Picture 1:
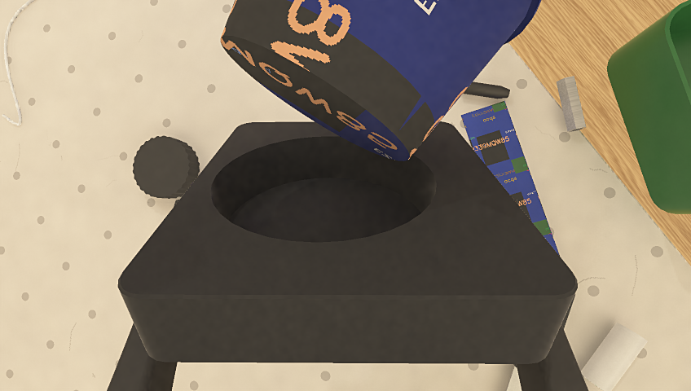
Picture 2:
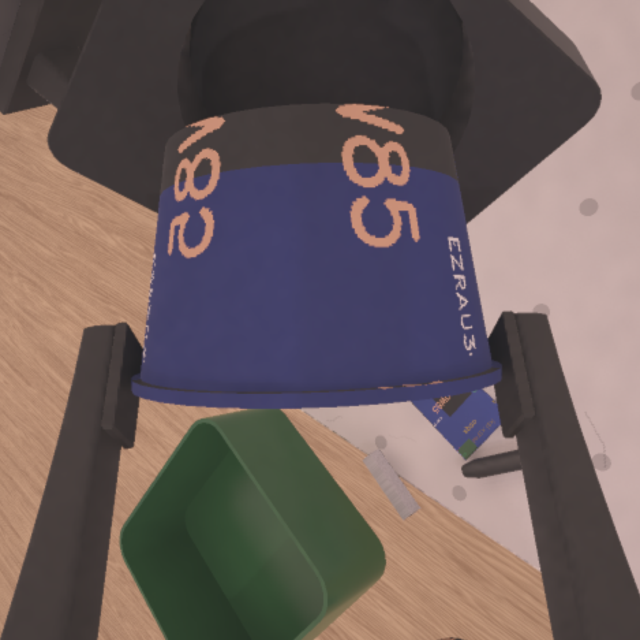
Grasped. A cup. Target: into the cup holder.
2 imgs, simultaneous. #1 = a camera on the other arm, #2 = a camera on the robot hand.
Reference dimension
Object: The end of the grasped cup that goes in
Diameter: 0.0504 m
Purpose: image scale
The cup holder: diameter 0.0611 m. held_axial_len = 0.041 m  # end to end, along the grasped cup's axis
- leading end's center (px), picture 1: [317, 106]
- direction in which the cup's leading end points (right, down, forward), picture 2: [-0.04, -1.00, -0.04]
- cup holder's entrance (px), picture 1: [324, 175]
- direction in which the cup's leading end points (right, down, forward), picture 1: [-0.51, 0.86, 0.01]
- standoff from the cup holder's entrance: 20.7 mm
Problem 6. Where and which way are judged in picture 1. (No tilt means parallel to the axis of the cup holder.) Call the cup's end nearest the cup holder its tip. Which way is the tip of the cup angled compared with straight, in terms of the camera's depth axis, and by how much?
Toward the camera, 28°
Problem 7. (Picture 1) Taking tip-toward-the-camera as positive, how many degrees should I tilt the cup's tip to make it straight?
-28 degrees
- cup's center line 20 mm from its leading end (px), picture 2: [311, 261]
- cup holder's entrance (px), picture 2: [325, 107]
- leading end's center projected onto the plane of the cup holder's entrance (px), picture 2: [309, 92]
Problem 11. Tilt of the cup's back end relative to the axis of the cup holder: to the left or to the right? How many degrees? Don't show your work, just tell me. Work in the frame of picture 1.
33° right
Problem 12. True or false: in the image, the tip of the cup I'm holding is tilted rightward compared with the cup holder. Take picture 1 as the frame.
False
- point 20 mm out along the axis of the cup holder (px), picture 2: [324, 164]
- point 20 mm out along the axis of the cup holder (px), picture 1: [321, 104]
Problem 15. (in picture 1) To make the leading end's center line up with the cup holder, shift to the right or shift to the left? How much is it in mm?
1.2 mm right
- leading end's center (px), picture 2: [307, 150]
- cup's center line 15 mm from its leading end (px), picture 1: [349, 52]
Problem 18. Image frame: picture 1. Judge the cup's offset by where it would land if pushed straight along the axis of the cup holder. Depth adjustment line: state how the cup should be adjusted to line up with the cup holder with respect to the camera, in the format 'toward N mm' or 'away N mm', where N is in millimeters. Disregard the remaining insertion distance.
away 4.4 mm
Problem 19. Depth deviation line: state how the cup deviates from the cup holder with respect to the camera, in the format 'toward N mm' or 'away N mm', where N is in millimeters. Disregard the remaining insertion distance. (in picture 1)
toward 4.4 mm
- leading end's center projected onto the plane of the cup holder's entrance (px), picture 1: [320, 182]
